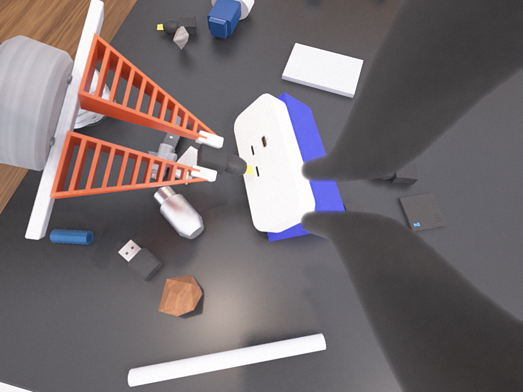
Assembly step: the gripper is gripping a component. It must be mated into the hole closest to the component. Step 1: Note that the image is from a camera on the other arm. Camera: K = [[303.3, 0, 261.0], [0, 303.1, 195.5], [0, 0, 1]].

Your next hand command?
Swing the component's rear end 18° toward the camera, pivoting on its tip. Roll it 2° clockwise, as seen from its rear end. Shift the component 2 mm away from the camera. Then guide it straight in.
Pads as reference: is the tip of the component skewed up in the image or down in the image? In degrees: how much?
0°
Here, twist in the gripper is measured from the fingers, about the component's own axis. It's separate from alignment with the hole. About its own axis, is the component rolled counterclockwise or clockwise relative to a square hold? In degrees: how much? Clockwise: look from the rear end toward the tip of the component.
Can't tell exactly from this view: somewhere between 13° counterclockwise and 45° counterclockwise. I'd look again from closer, or from another side.
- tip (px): [252, 170]
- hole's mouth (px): [257, 171]
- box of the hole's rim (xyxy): [255, 165, 259, 176]
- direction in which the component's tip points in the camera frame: [0.87, 0.22, 0.45]
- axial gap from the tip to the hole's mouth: 7 mm
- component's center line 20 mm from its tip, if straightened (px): [231, 164]
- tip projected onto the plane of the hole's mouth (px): [259, 172]
